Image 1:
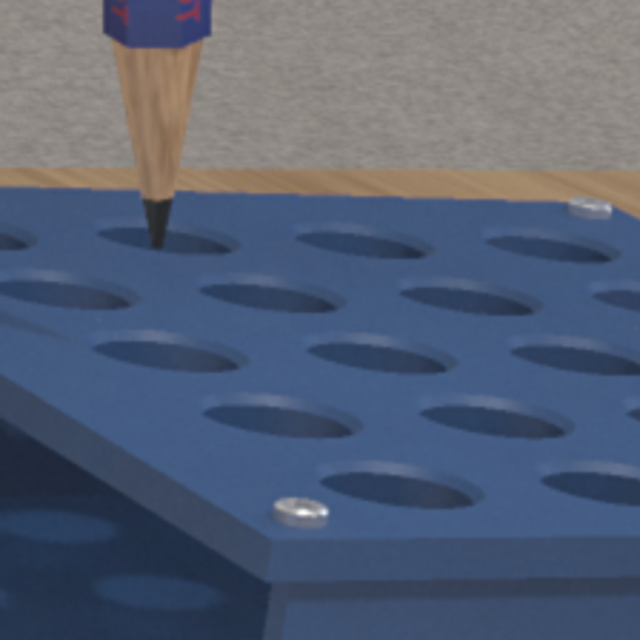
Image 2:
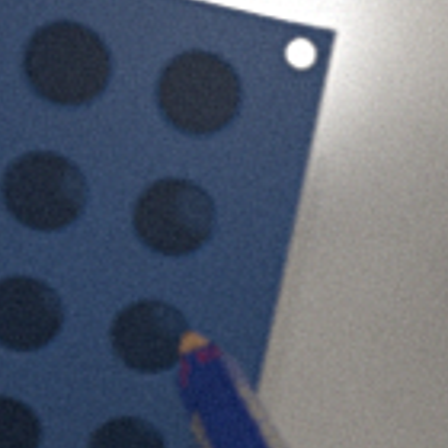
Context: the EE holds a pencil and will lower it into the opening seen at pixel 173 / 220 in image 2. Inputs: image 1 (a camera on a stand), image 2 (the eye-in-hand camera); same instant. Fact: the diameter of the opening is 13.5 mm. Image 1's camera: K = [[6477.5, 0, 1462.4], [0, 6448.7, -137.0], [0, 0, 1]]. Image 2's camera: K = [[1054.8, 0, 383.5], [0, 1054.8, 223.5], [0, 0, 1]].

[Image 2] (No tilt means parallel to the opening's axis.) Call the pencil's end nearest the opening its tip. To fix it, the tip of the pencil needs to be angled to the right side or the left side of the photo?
It needs to be angled to the right side.

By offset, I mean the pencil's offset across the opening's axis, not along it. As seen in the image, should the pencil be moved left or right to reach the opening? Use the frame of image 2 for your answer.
Left

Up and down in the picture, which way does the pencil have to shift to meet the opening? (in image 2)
Up

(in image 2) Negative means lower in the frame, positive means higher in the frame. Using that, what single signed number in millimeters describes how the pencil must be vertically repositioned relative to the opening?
+16.9 mm
